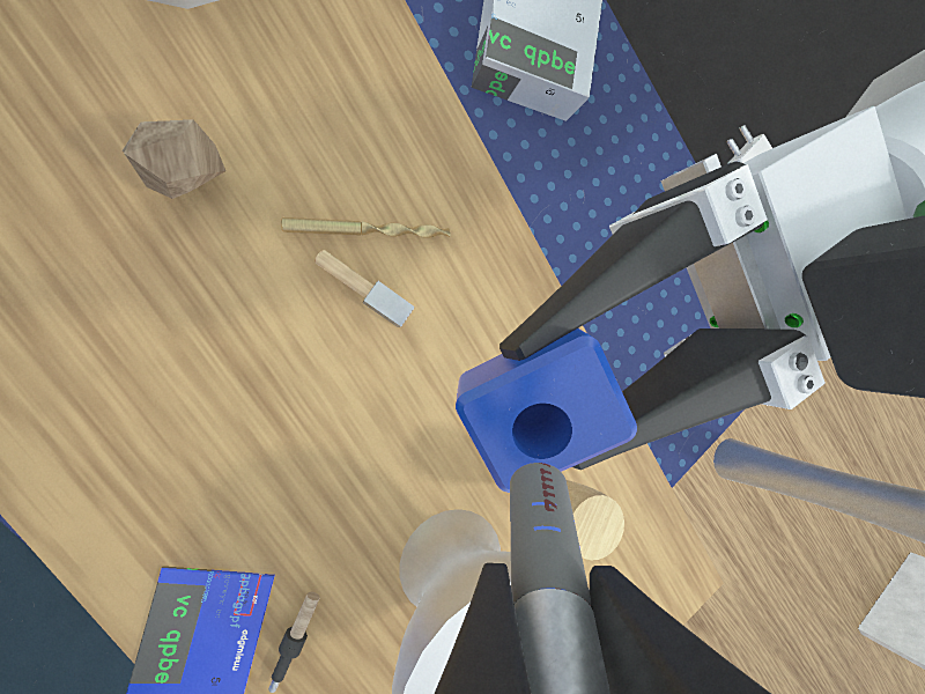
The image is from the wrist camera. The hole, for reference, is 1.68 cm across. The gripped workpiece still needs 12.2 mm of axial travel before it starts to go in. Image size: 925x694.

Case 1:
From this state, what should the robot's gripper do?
Swing the gripped workpiece's rear end 7.2° right and 8.1° toward the camera, pivoting on its leading end. Shift the gripped workpiece 5.6 mm right and 7.6 mm toward the camera. Then slide it straight in.
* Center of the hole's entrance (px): x=542, y=431
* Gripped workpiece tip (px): x=537, y=484
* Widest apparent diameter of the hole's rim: 60 px
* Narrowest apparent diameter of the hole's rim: 55 px
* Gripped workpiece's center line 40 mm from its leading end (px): x=556, y=657
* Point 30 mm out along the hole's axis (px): x=566, y=492
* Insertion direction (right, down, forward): [0.03, -0.21, 0.98]
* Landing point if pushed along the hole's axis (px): x=531, y=461
